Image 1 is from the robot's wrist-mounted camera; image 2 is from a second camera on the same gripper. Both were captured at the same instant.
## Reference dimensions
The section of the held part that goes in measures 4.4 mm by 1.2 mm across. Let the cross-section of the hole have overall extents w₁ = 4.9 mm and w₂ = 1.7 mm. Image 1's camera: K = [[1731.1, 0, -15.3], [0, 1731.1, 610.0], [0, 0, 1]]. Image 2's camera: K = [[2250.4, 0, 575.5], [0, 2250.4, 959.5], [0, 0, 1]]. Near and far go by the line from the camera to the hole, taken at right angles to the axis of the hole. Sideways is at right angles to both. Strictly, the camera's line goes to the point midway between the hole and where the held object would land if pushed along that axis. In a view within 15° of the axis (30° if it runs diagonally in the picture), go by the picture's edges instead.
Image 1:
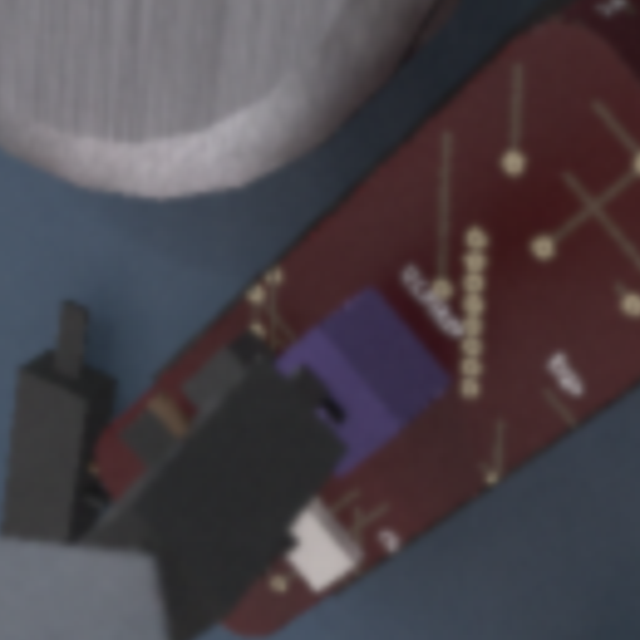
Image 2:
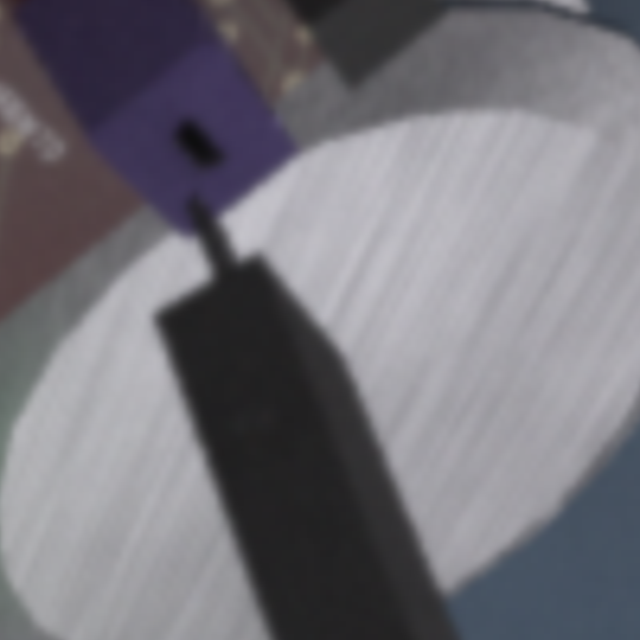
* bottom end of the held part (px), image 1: (314, 379)
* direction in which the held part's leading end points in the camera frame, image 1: [0.45, -0.48, 0.75]
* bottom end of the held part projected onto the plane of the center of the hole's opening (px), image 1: (326, 370)
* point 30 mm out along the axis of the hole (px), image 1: (168, 534)
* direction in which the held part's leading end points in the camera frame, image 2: [-0.34, -0.84, 0.42]
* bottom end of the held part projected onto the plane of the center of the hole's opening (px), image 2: (188, 190)
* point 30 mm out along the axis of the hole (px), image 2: (417, 485)
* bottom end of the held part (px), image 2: (204, 216)
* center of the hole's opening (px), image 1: (327, 403)
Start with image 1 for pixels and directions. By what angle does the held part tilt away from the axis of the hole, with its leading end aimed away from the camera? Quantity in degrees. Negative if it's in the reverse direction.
7.9
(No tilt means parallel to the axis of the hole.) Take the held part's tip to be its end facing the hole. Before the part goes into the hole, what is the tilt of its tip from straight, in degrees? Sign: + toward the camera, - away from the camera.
-7.9°
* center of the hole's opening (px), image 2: (197, 146)
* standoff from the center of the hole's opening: 2.4 mm
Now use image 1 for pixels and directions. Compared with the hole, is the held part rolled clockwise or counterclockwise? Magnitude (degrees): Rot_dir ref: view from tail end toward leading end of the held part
1.6° clockwise
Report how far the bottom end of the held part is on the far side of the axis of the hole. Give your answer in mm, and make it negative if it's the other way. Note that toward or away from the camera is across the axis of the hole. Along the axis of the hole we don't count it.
-2.4
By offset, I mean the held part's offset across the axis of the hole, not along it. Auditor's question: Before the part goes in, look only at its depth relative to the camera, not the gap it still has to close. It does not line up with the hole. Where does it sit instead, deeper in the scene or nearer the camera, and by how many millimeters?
Nearer the camera, 2.4 mm
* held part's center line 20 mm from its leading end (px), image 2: (293, 444)
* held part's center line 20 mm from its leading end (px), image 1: (244, 465)
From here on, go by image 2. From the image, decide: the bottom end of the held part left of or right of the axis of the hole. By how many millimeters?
2.1 mm left
